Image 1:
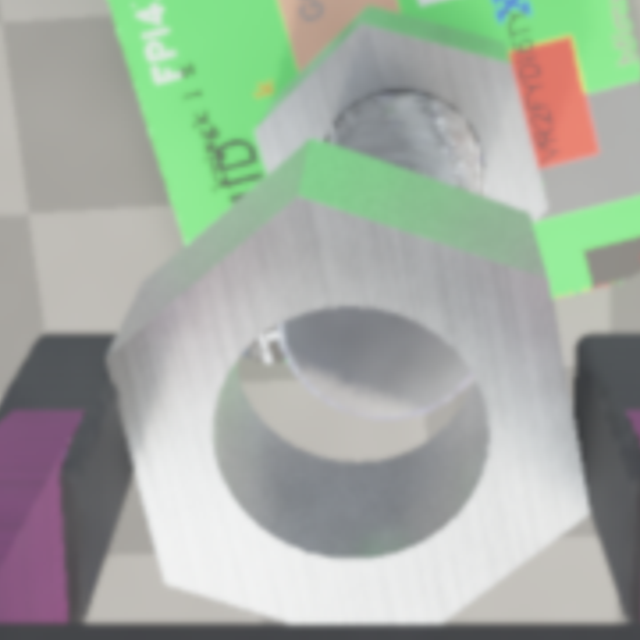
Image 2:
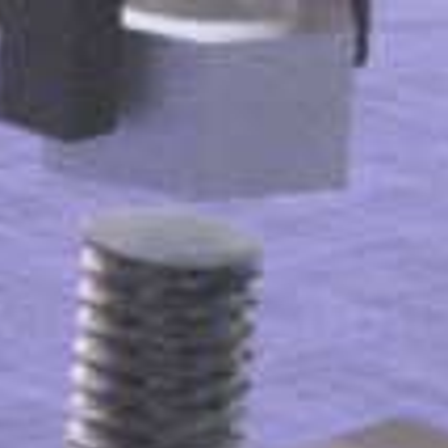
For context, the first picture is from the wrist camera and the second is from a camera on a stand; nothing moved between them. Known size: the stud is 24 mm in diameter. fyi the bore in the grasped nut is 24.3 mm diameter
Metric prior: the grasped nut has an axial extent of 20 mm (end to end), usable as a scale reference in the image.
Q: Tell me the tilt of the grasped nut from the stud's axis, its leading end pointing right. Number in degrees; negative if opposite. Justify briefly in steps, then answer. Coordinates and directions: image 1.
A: Leading end at (355, 350)
20 mm back along its center line: (350, 435)
If it were straight, that would be at (343, 430)
The difference has a component of 7.9 px right
At about 11.47 px/mm, that's 7.9 / 11.47 = 0.7 mm
Its rear end leans asin(0.7 / 20) = 2° that way, so its leading end points left
=> -2

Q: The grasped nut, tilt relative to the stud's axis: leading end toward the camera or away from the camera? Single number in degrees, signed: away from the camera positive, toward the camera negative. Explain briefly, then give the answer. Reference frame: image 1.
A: If it were straight, the grasped nut would be seen about 21° from end-on
It's seen about 22° from end-on
Its rear end leans 22 - 21 = 1° away from the camera, so its leading end points toward the camera
=> -1

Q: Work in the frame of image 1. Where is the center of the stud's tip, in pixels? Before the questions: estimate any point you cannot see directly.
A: (384, 320)

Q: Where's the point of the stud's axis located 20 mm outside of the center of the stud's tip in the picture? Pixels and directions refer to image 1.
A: (376, 391)

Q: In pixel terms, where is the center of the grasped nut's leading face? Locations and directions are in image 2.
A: (192, 156)

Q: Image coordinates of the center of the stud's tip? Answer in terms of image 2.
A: (174, 229)

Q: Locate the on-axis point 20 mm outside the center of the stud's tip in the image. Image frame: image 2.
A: (187, 77)

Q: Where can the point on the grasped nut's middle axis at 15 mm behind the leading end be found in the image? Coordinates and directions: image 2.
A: (198, 41)

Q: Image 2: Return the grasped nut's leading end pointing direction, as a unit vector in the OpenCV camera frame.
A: [-0.11, 0.91, 0.39]

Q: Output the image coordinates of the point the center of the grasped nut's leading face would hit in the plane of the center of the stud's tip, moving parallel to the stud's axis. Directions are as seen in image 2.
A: (186, 227)

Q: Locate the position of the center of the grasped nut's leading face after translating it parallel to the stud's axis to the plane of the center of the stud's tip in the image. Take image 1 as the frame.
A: (360, 320)
